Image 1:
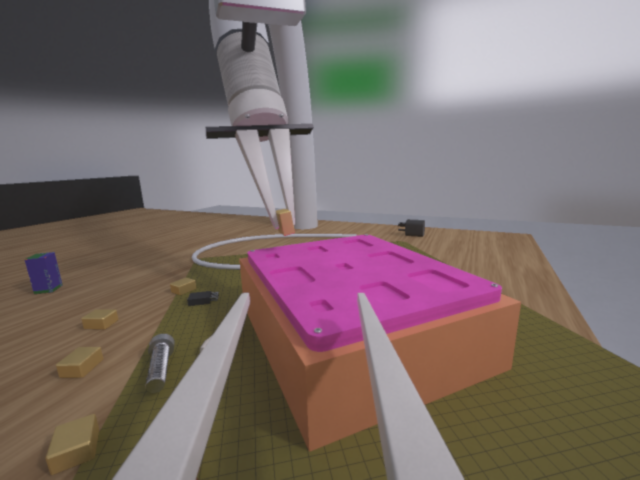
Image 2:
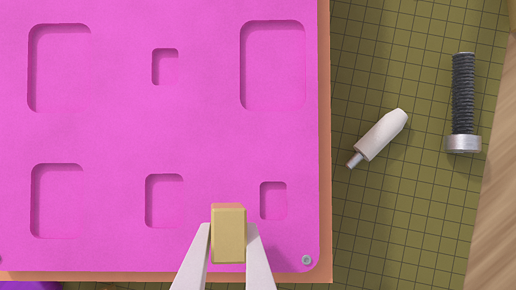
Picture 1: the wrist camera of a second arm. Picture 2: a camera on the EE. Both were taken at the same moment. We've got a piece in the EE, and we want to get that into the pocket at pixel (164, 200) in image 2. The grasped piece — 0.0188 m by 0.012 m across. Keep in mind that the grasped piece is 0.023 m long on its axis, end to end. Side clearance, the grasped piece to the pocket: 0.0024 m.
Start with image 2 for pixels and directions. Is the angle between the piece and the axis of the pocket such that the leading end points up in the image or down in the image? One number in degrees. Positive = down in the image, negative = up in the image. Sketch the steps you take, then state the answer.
Leading end at (226, 226)
20 mm back along its center line: (228, 235)
If it were straight, that would be at (220, 234)
The difference has a component of 0.6 px down in the image
At about 2.95 px/mm, that's 0.6 / 2.95 = 0.2 mm
Its back end leans asin(0.2 / 20) = 1° that way, so its leading end points up in the image
=> -1
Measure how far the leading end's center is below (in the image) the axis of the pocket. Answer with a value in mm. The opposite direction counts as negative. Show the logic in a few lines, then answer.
Leading end at (226, 226), pocket at (164, 200)
Gap along the axis ≈ 18.7 mm
Pushed straight in, it lands at (230, 221)
Its miss has a component of 19.9 px down in the image
Scale that way ≈ 2.34 px/mm
Offset = 19.9 / 2.34 = 8.5 mm
=> 8.5
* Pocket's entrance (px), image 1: (317, 249)
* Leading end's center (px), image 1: (286, 233)
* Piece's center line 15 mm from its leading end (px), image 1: (283, 218)
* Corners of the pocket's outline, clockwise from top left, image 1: (305, 247), (320, 245), (329, 251), (314, 253)
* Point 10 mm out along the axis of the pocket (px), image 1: (317, 239)
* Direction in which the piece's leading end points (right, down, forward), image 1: [0.16, 0.94, 0.29]
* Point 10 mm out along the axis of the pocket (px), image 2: (158, 202)
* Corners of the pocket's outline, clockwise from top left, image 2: (145, 173), (183, 173), (183, 228), (144, 228)
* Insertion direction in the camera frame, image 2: [0.04, 0.05, 1.00]
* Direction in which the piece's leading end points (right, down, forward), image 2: [-0.10, 0.04, 0.99]
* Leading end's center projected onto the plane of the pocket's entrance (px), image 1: (287, 251)
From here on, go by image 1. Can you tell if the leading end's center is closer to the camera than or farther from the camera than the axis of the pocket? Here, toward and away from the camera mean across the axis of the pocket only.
Closer
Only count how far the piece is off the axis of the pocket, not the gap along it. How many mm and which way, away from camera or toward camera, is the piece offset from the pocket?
1.6 mm toward the camera.
